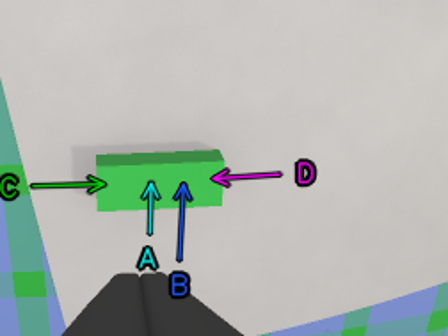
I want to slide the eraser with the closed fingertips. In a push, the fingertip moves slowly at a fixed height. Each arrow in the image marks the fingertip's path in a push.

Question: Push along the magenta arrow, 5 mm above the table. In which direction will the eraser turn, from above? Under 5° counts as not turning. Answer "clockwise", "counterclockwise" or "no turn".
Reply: no turn
